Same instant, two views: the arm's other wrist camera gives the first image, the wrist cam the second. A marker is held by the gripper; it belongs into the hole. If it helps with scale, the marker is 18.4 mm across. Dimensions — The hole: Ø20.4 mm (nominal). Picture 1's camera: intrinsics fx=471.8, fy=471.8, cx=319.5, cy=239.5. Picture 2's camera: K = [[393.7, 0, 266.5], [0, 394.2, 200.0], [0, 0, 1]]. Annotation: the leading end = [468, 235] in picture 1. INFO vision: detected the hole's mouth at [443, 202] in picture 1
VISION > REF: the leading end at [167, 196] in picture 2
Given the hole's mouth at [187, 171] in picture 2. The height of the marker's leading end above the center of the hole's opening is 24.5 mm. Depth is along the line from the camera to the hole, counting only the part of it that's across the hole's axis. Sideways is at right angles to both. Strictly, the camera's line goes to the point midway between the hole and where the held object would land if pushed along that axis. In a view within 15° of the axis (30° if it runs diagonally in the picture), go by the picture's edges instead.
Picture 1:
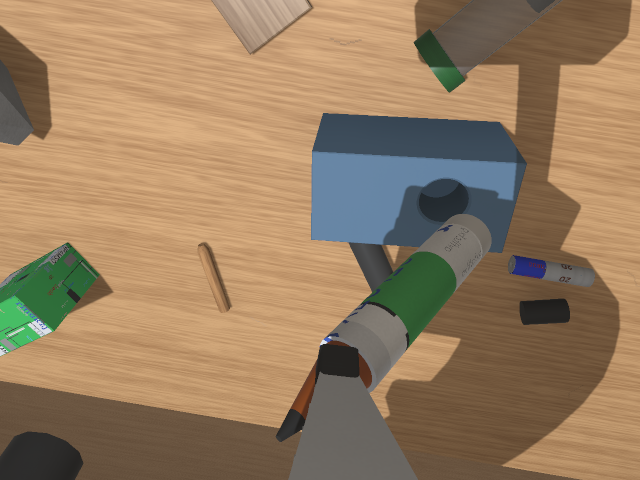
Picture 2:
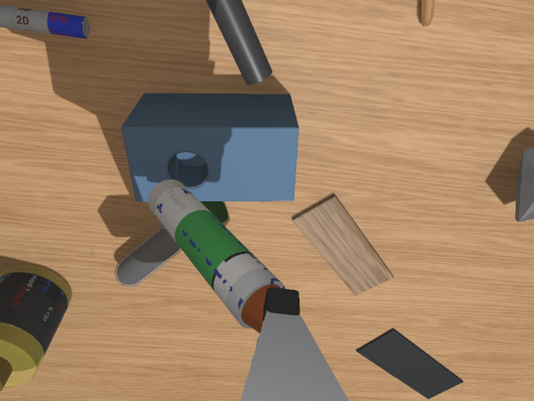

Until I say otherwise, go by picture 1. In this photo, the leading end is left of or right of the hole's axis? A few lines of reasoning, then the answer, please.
Leading end at [468, 235], hole at [443, 202]
Gap along the axis ≈ 24.5 mm
Pushed straight in, it lands at [458, 203]
Its miss has a component of 13.5 px right
Scale that way ≈ 2.5 px/mm
Offset = 13.5 / 2.5 = 5.4 mm
Answer: right

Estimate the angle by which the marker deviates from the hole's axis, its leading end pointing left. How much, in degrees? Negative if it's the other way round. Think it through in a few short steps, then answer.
Leading end at [468, 235]
50 mm back along its center line: [400, 307]
If it were straight, that would be at [496, 329]
The difference has a component of 87.5 px left
At about 3.48 px/mm, that's 87.5 / 3.48 = 25.1 mm
Its tail end leans asin(25.1 / 50) = 30° that way, so its leading end points right
Answer: -30

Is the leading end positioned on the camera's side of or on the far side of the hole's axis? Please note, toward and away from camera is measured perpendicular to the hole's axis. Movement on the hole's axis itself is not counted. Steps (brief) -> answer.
Picture 1: leading end at [468, 235], hole at [443, 202]
Picture 2: leading end at [167, 196], hole at [187, 171]
Let g be the gap along the axis, d the offset away from picture 1's camera, and s the offset to the right in picture 1
s ≈ 5.4 mm
In picture 1 it looks 14.2 mm out along the axis: 0.49 g + 0.87 d - 0.02 s = 14.2
In picture 2 it looks 13.8 mm out along the axis: 0.51 g - 0.65 d + 0.56 s = 13.8
Solving: g = 24.5 mm, d = 2.6 mm
Answer: far side
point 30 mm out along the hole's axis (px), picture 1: [453, 241]
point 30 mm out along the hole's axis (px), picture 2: [178, 204]
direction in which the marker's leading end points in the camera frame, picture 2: [-0.56, -0.44, 0.70]
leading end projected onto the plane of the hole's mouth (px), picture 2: [175, 170]

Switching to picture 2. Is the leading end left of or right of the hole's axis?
left
